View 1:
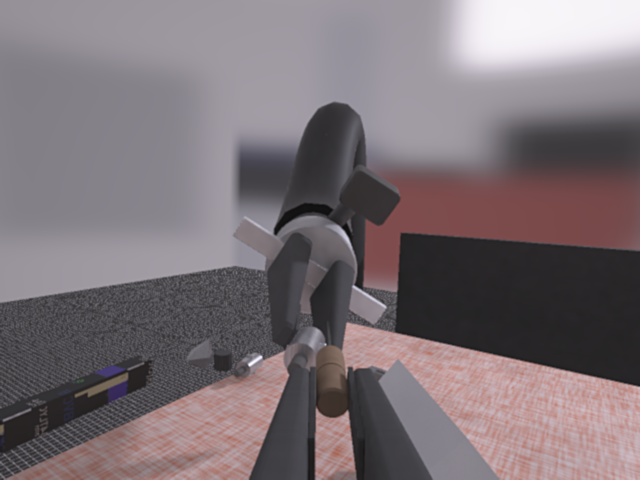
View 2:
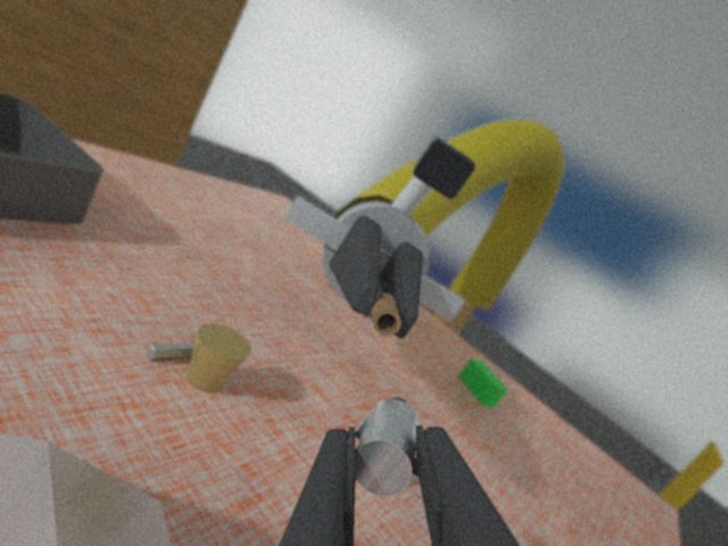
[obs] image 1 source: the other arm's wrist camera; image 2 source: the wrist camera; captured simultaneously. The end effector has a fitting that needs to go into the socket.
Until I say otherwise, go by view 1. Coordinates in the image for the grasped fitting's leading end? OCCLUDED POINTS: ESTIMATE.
x=294, y=370

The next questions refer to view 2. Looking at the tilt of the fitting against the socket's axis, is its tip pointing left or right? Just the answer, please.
Right

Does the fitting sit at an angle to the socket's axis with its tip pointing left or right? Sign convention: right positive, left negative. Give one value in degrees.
11

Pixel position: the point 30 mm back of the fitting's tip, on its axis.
x=382, y=466

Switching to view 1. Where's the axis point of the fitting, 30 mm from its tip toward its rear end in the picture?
x=309, y=342

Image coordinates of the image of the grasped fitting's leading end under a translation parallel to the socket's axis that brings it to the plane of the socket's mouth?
x=291, y=401

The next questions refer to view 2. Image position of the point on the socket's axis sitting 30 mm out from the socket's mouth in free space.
x=392, y=357

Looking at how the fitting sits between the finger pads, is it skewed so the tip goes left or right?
Right

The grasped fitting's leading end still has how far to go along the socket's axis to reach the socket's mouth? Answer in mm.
19.0 mm

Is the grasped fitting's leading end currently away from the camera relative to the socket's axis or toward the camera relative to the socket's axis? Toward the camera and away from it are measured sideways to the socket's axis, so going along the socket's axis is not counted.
Away

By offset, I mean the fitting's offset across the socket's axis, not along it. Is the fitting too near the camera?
No

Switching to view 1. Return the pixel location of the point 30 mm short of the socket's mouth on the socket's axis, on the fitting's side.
x=327, y=320

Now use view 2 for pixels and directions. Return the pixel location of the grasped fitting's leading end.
x=397, y=406

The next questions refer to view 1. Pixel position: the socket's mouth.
x=329, y=358

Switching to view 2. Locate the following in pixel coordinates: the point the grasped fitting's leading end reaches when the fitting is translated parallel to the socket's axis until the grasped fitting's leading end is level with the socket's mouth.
x=393, y=379

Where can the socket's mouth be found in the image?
x=387, y=323

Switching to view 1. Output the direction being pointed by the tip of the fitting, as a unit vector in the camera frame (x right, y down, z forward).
[-0.16, 0.10, -0.98]

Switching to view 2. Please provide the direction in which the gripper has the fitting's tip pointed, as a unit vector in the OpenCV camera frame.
[0.20, -0.19, 0.96]

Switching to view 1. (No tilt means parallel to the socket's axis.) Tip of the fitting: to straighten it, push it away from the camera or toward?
Away

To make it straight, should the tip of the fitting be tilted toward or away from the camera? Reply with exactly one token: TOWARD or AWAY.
AWAY
